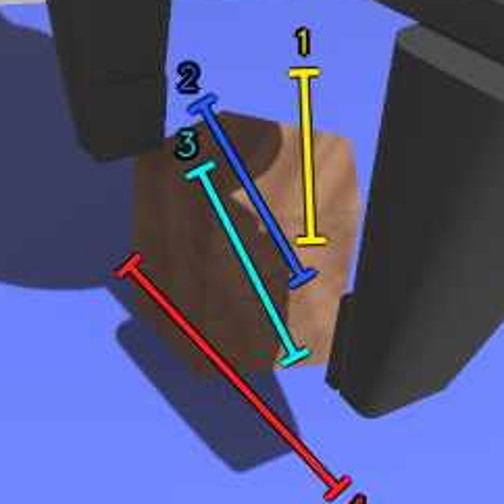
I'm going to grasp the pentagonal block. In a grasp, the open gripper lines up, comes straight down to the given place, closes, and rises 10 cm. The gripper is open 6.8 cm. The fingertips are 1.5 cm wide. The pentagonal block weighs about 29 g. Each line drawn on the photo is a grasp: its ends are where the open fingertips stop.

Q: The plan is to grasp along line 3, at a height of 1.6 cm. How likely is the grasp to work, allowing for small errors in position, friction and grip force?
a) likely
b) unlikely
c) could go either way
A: a
